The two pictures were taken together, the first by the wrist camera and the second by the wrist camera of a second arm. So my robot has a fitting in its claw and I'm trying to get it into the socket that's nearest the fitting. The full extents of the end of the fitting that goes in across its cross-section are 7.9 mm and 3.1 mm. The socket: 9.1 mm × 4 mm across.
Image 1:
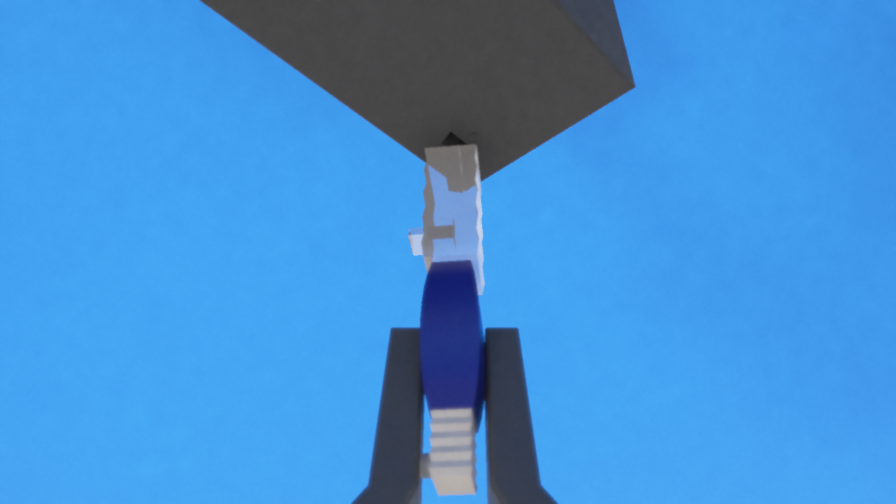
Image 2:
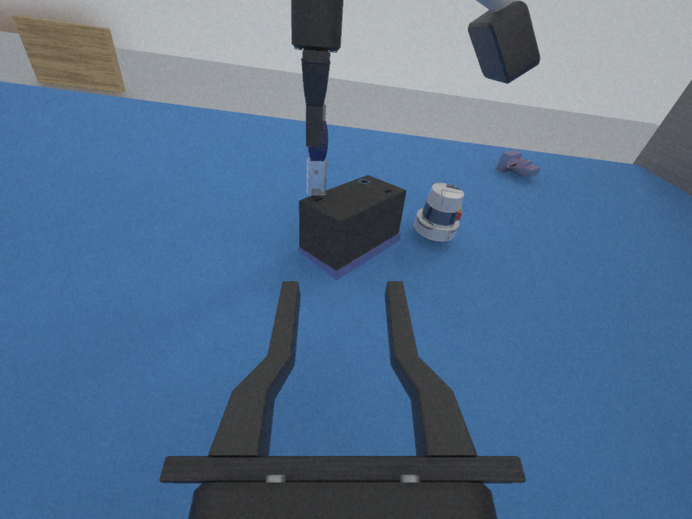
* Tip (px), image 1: (454, 153)
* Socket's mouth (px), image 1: (457, 146)
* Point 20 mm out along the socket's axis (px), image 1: (459, 217)
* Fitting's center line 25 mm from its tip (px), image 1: (454, 242)
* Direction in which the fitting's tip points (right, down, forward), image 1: [0.00, -0.80, 0.60]
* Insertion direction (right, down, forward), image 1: [-0.02, -0.81, 0.59]
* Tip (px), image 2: (315, 198)
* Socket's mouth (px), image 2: (318, 199)
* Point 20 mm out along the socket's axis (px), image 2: (318, 176)
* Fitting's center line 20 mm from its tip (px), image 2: (316, 175)
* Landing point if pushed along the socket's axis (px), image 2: (315, 198)
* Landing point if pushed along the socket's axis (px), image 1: (454, 152)
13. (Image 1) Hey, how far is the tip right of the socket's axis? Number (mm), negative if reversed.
-0.9
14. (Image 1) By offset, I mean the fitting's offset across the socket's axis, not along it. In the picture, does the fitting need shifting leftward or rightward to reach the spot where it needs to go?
It needs shifting rightward.
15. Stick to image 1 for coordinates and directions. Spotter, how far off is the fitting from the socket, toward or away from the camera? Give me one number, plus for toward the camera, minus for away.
-1.8 mm
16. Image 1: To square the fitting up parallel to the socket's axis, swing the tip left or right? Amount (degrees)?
1 degree left
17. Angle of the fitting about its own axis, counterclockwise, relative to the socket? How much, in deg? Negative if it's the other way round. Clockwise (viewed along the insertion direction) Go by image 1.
-37
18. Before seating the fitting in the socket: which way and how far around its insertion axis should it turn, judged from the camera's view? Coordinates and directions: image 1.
counterclockwise 37°
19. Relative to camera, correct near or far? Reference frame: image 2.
Near
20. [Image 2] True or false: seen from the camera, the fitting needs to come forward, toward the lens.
True
